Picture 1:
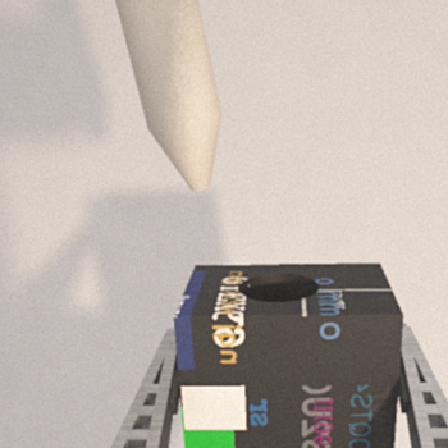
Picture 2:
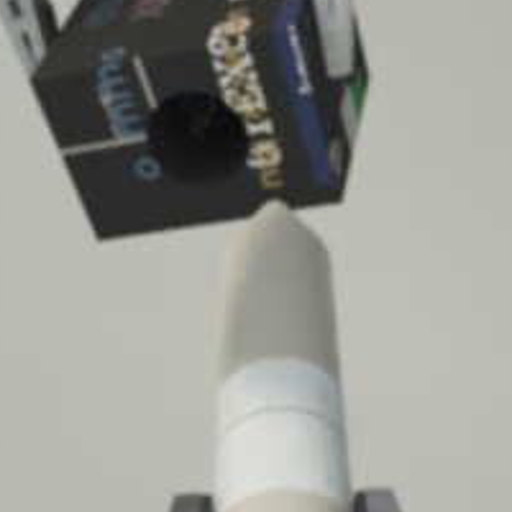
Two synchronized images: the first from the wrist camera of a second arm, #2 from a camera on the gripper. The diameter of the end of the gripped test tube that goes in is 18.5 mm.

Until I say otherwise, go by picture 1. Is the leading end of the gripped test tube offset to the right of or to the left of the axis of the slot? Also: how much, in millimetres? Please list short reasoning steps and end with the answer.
Tip at (200, 188), slot at (278, 287)
Gap along the axis ≈ 25.4 mm
Pushed straight in, it lands at (206, 283)
Its miss has a component of 71.6 px to the left
Scale that way ≈ 3.79 px/mm
Offset = 71.6 / 3.79 = 18.9 mm
Answer: left, 18.9 mm

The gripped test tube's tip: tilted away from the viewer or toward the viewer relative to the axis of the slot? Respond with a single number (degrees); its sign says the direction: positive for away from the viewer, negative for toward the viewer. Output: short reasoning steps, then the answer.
If it were straight, the gripped test tube would be seen about 79° from end-on
It's seen about 82° from end-on
Its back end leans 82 - 79 = 3° away from the viewer, so its tip points toward the viewer
Answer: -3

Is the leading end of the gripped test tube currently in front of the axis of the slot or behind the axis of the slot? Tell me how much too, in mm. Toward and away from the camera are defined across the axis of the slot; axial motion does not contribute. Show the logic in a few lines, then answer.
Picture 1: tip at (200, 188), slot at (278, 287)
Picture 2: tip at (274, 212), slot at (198, 141)
Let g be the gap along the axis, d the offset away from picture 1's camera, and s the offset to the right in picture 1
s ≈ -18.9 mm
In picture 1 it looks 25.0 mm out along the axis: 0.94 g + 0.35 d + 0.02 s = 25.0
In picture 2 it looks 17.2 mm across the axis (right is positive): 0.66 d - 0.75 s = 17.2
Solving: g = 25.3 mm, d = 4.6 mm
Answer: behind, 4.6 mm
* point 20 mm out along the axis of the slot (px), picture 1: (277, 211)
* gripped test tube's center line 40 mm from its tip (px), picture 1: (161, 17)
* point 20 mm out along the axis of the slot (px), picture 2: (175, 197)
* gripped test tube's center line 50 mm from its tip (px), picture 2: (280, 399)
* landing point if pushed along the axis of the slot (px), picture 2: (296, 138)

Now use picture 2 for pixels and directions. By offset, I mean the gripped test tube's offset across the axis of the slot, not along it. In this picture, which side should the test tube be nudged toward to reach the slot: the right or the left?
It should be nudged toward the left.

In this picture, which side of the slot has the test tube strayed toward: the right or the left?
It has strayed toward the right.
